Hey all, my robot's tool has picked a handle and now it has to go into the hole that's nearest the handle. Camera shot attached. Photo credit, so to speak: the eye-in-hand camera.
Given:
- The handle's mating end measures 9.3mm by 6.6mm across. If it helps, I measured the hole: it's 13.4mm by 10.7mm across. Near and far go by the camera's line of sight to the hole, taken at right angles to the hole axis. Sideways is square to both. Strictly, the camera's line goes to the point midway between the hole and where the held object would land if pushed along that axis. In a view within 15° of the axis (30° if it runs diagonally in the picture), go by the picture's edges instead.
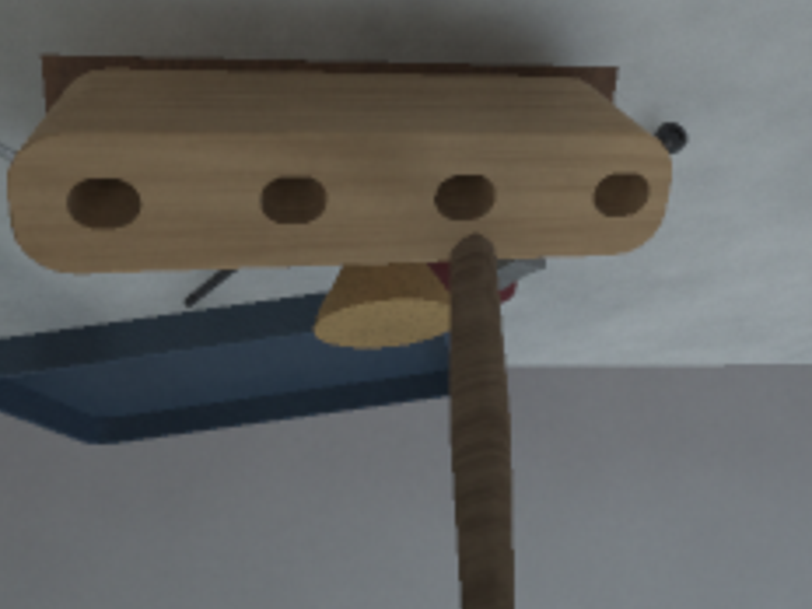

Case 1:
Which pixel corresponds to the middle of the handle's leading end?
[472, 242]
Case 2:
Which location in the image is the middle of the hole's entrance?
[465, 197]
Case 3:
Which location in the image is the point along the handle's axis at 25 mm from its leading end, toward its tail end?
[475, 321]
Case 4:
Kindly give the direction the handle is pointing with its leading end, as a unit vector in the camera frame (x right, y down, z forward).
[0.00, -0.42, 0.91]
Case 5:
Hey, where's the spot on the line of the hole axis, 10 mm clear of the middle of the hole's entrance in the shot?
[476, 218]
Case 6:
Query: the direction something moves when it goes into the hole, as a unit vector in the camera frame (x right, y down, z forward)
[-0.21, -0.34, 0.92]
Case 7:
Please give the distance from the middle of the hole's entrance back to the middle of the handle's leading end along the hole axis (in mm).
8.5
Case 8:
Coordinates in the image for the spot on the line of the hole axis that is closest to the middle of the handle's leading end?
[475, 215]
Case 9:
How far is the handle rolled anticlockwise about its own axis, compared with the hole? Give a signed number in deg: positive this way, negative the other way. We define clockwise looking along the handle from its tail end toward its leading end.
30
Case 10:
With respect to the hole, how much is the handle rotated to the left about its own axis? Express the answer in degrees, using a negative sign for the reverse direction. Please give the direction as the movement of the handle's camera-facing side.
30
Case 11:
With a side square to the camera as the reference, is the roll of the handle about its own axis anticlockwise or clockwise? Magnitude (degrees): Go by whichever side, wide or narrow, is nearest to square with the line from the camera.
22° anticlockwise
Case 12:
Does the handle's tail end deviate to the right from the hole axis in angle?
No
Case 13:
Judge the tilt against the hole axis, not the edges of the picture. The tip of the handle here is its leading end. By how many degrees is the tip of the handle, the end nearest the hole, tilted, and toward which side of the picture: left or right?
13° to the right
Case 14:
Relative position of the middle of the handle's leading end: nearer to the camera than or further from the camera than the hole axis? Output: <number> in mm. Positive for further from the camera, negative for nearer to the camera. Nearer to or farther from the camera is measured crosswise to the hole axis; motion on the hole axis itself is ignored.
5.4
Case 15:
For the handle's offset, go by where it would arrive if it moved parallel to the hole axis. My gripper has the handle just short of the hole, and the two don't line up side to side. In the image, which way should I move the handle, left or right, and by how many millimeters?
Right, 3.0 mm
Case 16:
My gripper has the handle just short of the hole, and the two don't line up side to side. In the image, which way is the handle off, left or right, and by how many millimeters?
Left, 3.0 mm
